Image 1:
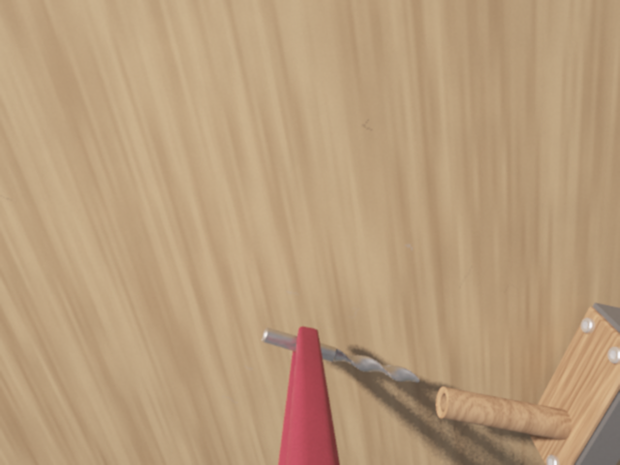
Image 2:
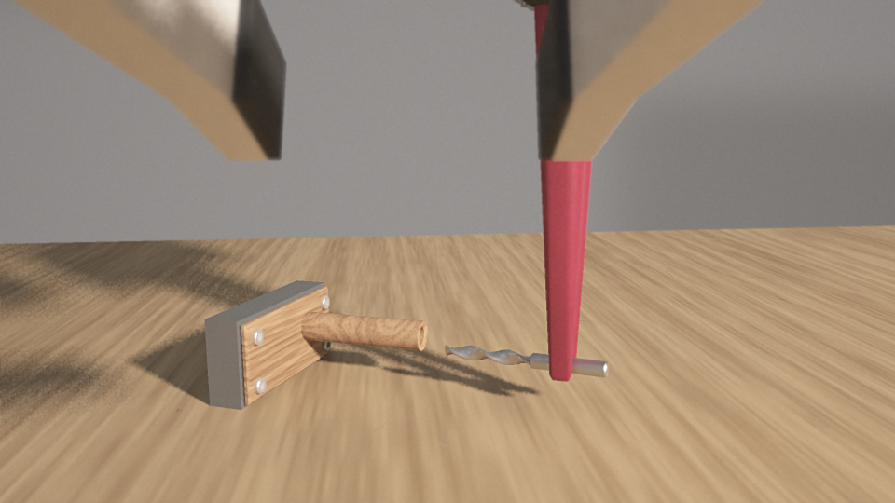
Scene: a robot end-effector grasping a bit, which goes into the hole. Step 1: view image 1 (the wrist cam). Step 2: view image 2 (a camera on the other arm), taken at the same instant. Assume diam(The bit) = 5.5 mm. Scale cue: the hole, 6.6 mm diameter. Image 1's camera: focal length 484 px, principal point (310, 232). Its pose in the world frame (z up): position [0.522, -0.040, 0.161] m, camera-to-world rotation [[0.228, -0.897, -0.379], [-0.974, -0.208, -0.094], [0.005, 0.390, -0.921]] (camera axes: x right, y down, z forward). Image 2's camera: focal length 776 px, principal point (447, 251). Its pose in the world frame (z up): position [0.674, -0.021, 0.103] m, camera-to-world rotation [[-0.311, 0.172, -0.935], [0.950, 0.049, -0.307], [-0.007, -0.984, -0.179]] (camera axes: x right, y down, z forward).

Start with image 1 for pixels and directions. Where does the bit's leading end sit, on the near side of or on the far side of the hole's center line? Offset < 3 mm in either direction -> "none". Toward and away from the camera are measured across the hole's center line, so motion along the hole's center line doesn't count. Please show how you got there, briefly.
Image 1: leading end at (416, 378), hole at (442, 402)
Image 2: leading end at (446, 349), hole at (422, 335)
Let g be the gap along the axis, d the offset away from image 1's camera, and s the offset downward in image 1
s ≈ -6.6 mm
In image 1 it looks 9.9 mm out along the axis: 0.92 g + 0.4 d + 0.01 s = 9.9
In image 2 it looks 4.3 mm across the axis (down is positive): 0.57 d - 0.82 s = 4.3
Solving: g = 11.7 mm, d = -2.0 mm
Answer: none
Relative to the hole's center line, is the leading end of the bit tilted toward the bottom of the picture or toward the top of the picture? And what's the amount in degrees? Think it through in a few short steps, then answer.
Leading end at (416, 378)
50 mm back along its center line: (289, 341)
If it were straight, that would be at (285, 354)
The difference has a component of 12.5 px toward the top of the picture
At about 2.86 px/mm, that's 12.5 / 2.86 = 4.4 mm
Its back end leans asin(4.4 / 50) = 5° that way, so its leading end points toward the bottom of the picture
Answer: 5° down
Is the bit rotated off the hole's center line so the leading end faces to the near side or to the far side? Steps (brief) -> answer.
If it were straight, the bit would be seen about 70° from end-on
It's seen about 65° from end-on
Its back end leans 70 - 65 = 5° to the near side, so its leading end points to the far side
Answer: Far side
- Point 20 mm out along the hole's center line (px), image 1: (391, 392)
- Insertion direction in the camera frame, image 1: [0.97, 0.21, 0.09]
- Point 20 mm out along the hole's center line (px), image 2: (473, 340)
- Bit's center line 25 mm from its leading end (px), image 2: (510, 357)
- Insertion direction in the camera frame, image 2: [-0.95, -0.05, 0.31]
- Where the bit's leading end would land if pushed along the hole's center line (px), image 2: (416, 347)
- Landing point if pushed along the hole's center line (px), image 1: (446, 384)
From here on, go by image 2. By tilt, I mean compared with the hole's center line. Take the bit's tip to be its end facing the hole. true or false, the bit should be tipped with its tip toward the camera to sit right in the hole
true
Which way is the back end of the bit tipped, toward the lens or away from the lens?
Toward the lens
